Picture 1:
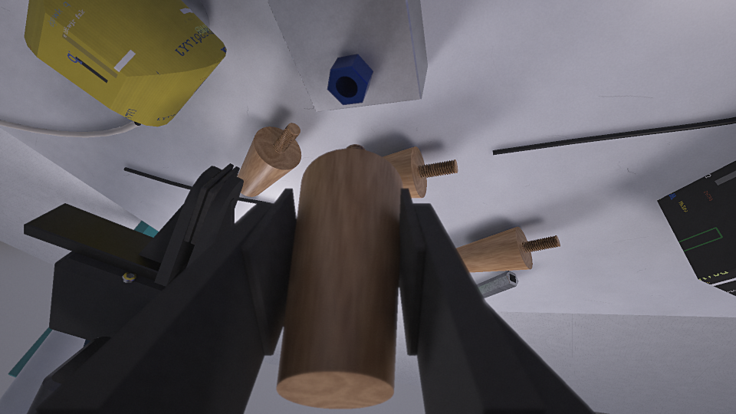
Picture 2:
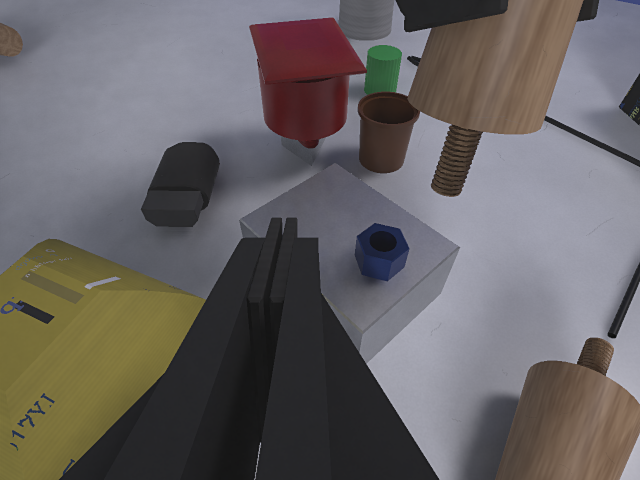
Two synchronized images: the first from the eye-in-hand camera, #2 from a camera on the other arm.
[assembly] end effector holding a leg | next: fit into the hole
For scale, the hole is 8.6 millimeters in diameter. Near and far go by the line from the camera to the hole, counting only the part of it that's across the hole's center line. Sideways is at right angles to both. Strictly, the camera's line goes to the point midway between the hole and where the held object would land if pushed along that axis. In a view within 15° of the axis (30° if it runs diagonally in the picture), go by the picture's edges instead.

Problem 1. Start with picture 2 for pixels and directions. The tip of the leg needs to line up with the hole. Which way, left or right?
left

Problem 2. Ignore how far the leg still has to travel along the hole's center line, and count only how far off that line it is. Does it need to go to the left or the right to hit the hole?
left

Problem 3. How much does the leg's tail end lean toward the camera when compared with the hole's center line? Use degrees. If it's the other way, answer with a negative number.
-14

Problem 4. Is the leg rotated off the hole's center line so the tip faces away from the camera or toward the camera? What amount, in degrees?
toward, 14 degrees

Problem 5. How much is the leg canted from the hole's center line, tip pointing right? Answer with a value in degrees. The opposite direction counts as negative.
-2

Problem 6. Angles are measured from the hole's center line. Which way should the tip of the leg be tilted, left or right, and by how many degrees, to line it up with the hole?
Right, 2 degrees

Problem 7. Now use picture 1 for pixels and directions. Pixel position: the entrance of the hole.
(346, 87)

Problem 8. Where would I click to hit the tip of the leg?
(355, 153)

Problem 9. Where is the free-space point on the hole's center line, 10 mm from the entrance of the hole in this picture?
(339, 101)

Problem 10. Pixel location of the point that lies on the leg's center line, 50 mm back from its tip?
(345, 276)

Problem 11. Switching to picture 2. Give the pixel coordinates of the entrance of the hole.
(383, 241)

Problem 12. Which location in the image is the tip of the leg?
(445, 189)

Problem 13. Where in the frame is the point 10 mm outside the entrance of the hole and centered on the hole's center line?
(387, 219)

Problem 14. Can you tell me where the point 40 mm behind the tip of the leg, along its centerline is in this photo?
(504, 14)

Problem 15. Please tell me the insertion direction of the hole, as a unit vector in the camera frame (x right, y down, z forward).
[0.00, 0.65, 0.76]

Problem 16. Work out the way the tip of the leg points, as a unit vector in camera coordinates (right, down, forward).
[-0.11, 0.80, 0.59]

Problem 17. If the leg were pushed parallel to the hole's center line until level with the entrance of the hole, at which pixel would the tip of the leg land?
(425, 251)

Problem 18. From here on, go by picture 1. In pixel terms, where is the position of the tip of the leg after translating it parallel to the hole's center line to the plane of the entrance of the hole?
(370, 112)

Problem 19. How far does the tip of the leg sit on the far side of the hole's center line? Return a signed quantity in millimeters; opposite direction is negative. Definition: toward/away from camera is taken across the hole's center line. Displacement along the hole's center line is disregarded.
5

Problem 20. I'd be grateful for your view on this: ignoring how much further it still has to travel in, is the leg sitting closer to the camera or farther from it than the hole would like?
farther
